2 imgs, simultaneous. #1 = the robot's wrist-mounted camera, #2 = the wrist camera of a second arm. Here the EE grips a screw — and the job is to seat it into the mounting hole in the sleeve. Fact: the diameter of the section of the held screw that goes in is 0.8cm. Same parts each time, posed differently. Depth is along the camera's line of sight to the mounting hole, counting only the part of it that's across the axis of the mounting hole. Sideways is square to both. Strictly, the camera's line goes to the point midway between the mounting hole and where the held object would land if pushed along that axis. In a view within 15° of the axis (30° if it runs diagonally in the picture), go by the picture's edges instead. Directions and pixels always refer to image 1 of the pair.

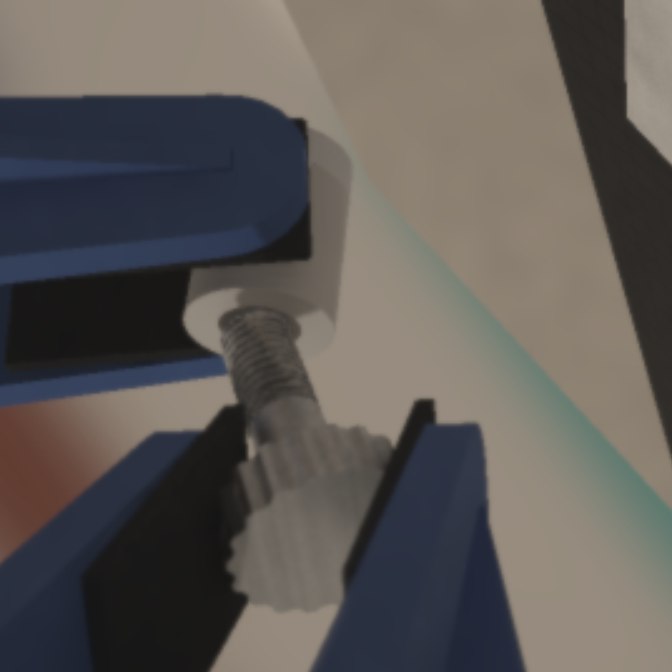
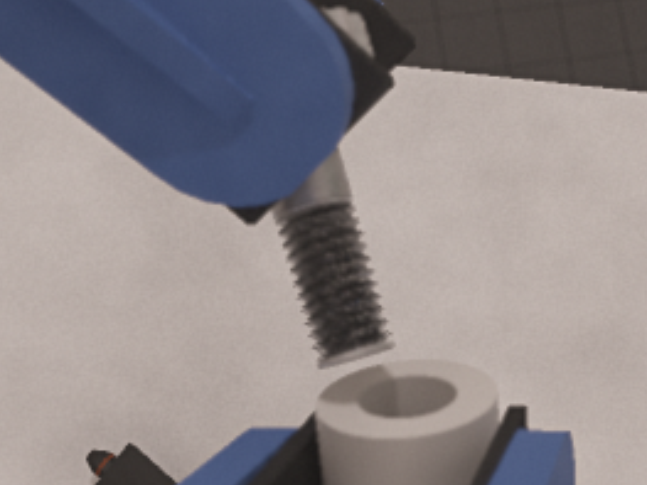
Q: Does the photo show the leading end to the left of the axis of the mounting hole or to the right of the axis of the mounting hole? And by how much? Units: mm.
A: 0.5 mm left

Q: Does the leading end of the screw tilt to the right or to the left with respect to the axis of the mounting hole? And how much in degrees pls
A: 18 degrees left

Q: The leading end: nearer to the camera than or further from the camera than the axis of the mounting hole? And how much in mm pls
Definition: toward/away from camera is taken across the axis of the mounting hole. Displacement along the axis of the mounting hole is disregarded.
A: 4.7 mm nearer
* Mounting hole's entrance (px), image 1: (260, 327)
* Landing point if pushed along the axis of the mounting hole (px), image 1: (258, 306)

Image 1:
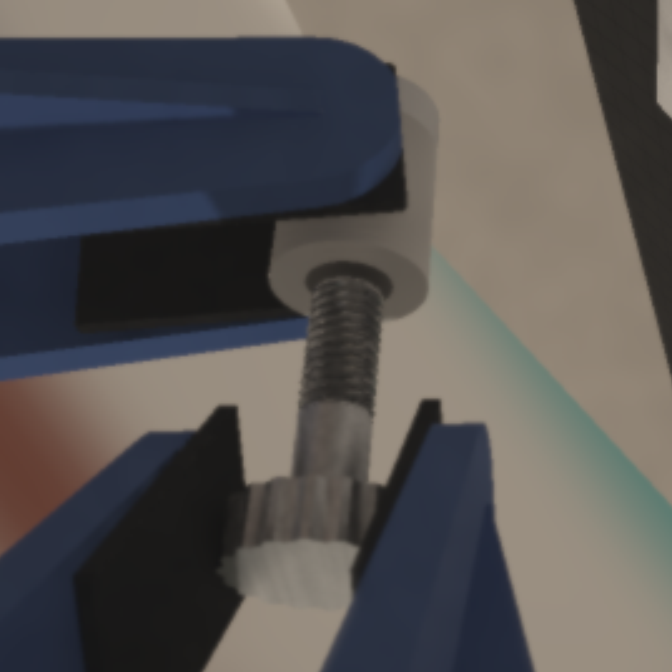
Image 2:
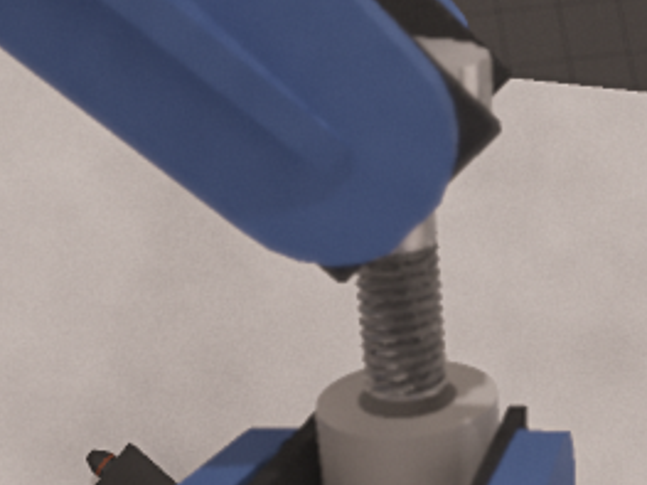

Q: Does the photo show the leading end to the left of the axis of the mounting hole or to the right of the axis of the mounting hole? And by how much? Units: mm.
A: 0.0 mm

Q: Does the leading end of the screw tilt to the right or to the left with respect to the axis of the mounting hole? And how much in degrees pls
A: 0 degrees

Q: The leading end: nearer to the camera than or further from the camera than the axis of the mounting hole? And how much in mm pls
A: 0.0 mm
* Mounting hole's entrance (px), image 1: (349, 285)
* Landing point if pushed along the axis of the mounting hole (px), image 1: (349, 285)

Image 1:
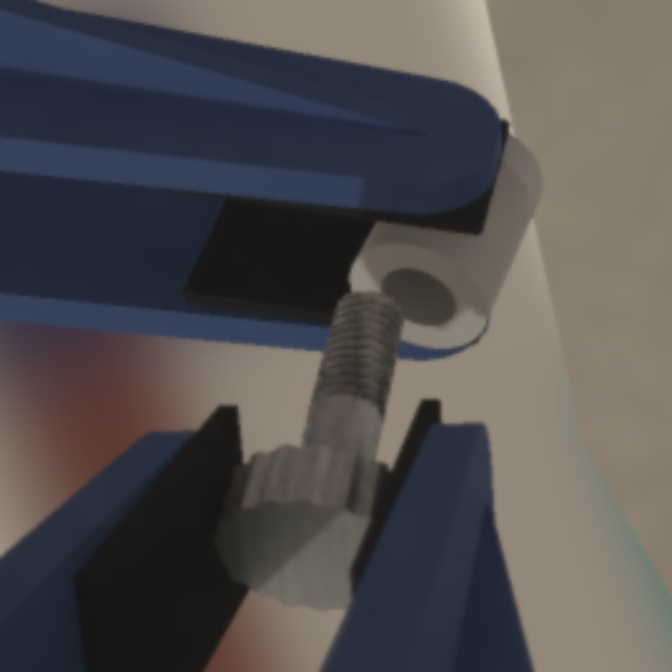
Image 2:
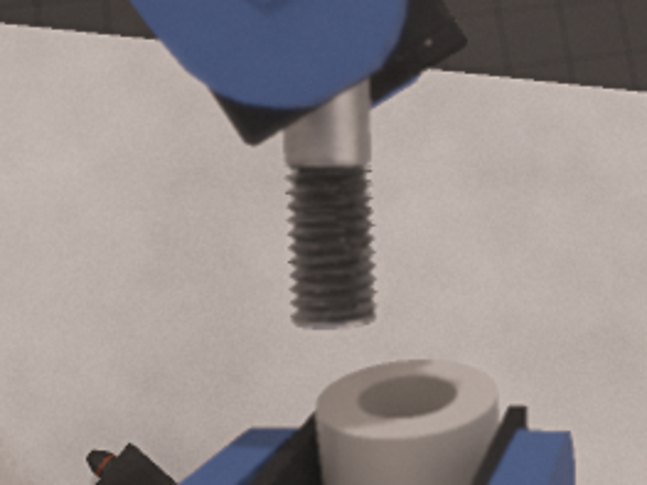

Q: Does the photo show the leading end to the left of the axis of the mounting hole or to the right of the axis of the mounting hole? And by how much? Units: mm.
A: 4.1 mm left

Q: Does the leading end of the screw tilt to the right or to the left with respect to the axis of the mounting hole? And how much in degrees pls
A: 11 degrees left

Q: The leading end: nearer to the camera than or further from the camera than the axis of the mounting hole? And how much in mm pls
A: 4.5 mm nearer
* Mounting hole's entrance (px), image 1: (418, 297)
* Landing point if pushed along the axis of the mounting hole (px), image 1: (398, 260)

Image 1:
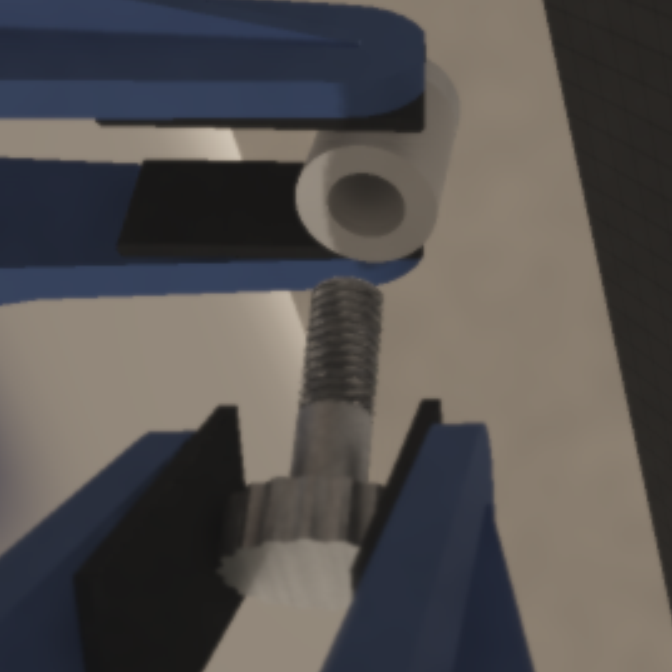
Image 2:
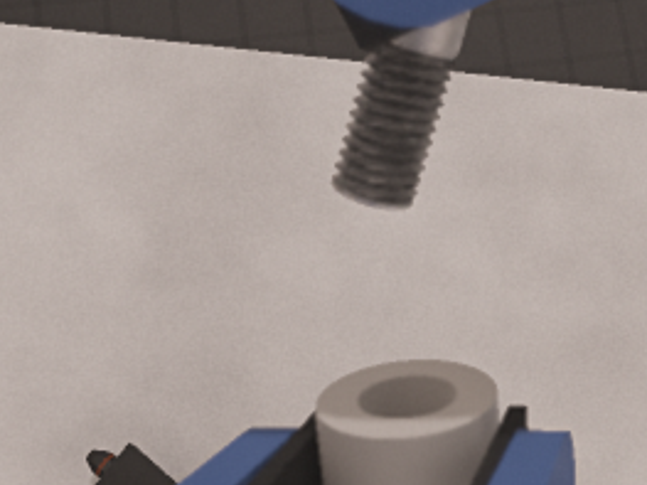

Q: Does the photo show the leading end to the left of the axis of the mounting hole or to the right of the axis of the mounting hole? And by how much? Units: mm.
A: 0.9 mm right

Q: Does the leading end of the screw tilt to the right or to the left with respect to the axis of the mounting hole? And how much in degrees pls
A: 9 degrees left

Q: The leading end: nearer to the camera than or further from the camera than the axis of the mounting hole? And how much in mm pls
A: 2.6 mm nearer
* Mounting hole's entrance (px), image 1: (366, 205)
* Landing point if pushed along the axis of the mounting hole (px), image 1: (378, 191)
